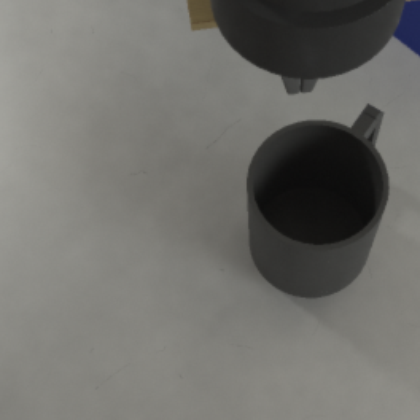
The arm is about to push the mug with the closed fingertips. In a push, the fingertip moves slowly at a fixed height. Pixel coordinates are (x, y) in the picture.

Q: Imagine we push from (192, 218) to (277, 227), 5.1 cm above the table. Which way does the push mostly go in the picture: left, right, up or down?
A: right

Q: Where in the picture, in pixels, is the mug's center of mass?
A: (317, 210)

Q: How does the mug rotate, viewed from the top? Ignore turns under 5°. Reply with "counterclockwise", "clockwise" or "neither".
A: counterclockwise
